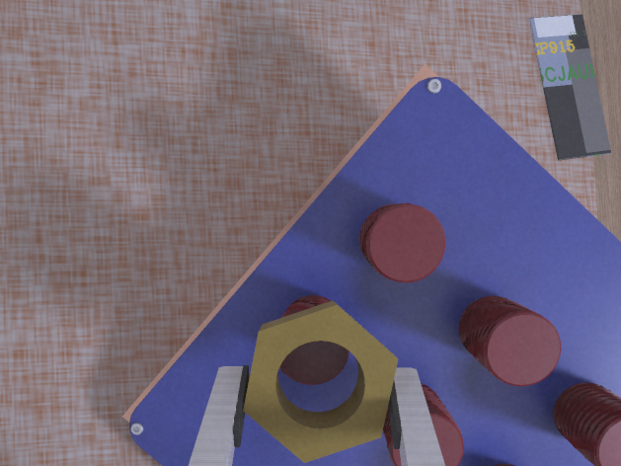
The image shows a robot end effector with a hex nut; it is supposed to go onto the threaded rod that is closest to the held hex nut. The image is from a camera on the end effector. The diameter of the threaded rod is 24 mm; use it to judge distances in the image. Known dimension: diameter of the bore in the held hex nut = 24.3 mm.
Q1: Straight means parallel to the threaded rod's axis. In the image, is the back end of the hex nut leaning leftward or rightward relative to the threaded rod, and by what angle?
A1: Rightward, 2°
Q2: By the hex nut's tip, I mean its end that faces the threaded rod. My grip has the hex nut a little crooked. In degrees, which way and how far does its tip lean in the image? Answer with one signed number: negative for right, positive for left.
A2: 2°
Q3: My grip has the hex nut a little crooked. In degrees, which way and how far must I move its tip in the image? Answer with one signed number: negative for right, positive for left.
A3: -2°
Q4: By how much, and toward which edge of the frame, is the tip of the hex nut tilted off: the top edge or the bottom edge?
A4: 4° toward the bottom edge
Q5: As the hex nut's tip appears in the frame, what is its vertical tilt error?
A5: Tip tilted down
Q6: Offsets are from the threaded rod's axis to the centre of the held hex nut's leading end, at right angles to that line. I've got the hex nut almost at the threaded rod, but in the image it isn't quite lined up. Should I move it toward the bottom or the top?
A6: top
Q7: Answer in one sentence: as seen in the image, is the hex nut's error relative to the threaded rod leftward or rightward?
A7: Its error is rightward.
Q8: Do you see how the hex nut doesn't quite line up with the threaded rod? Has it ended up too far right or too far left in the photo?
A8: It's ended up too far right.
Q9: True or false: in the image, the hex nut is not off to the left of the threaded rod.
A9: True
